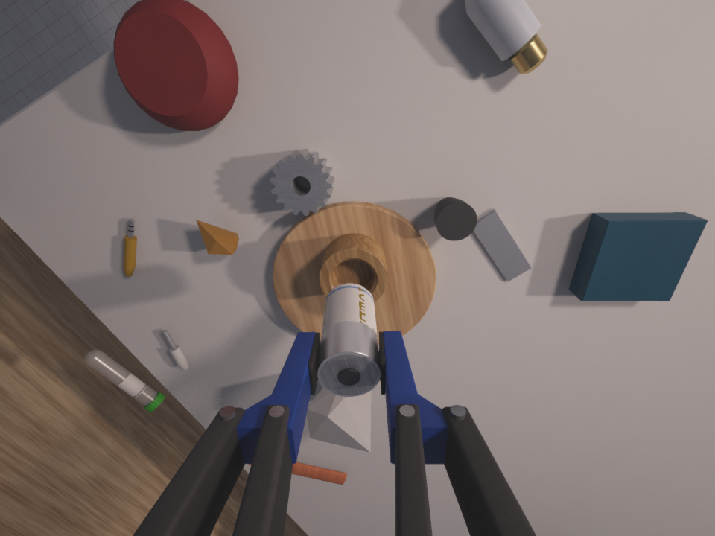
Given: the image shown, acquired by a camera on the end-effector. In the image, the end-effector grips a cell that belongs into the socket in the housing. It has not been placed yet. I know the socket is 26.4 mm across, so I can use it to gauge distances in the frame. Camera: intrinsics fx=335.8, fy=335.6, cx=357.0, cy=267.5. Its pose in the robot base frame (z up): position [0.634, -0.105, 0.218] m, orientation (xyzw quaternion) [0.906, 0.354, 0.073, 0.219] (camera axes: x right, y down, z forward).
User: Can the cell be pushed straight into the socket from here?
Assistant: Not yet. Tilt the cell's back end 3° left and 3° to the near side, pivoting on its leading end. Move the cell 1.1 mm right and 2.4 mm to the far side. Then slide it straight in.
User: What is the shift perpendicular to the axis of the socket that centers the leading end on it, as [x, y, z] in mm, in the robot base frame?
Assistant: [2.3, -1.3, 0.0]
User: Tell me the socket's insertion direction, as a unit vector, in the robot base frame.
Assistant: [0.00, 0.00, -1.00]
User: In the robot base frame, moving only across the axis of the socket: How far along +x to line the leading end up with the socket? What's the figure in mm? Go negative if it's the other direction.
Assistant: 2.3
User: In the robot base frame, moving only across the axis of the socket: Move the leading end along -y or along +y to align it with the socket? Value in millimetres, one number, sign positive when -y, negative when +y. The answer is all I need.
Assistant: 1.3
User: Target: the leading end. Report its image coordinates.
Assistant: x=349, y=303
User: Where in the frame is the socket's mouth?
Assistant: x=353, y=280
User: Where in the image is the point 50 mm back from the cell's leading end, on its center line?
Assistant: x=349, y=375
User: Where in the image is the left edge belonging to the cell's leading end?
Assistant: x=325, y=302
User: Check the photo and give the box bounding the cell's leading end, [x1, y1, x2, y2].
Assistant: [325, 282, 373, 322]
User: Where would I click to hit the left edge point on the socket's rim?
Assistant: x=331, y=278
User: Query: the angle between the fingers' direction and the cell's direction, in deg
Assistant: 8°
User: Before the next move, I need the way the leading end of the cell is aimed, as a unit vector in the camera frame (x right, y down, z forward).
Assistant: [-0.02, -0.50, 0.87]
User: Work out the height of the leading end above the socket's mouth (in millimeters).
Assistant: 30.4 mm
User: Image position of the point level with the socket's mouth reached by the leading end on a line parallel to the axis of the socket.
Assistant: x=351, y=276
